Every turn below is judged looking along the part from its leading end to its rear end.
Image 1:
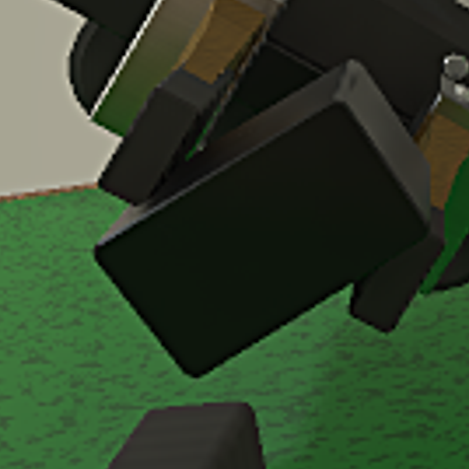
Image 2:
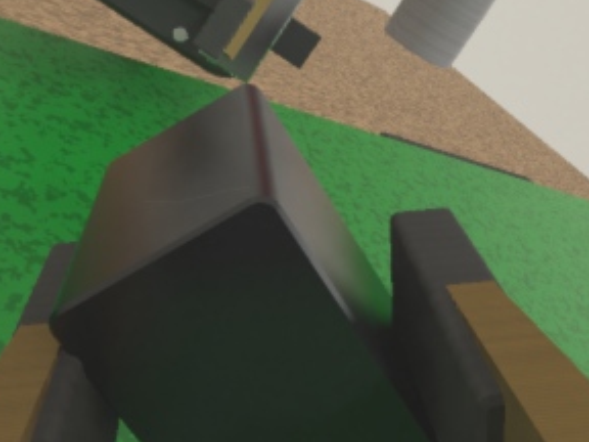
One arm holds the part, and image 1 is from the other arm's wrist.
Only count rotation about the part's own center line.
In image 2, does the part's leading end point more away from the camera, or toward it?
away
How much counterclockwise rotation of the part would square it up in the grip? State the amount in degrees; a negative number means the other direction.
+27
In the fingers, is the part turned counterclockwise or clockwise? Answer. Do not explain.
clockwise
